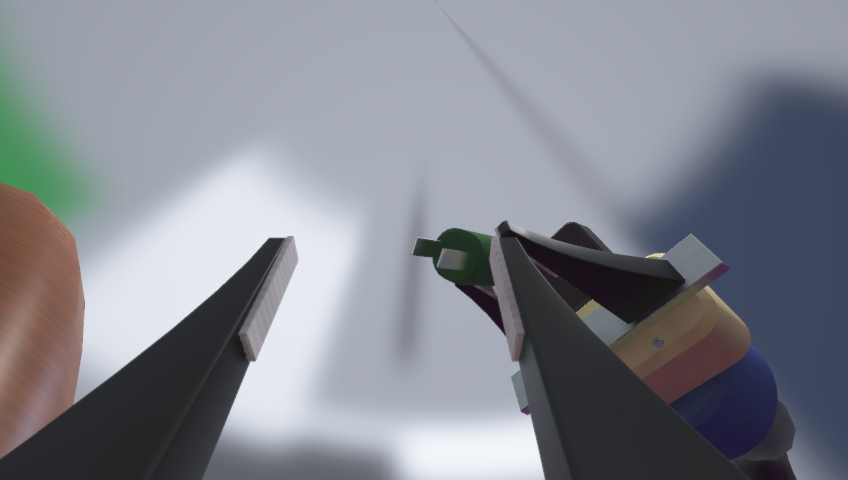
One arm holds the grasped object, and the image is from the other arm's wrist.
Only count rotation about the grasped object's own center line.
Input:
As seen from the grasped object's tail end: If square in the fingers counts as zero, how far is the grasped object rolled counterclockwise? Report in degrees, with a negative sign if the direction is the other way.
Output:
-29
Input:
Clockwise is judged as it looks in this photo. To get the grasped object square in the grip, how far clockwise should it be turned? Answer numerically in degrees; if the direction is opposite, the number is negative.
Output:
29
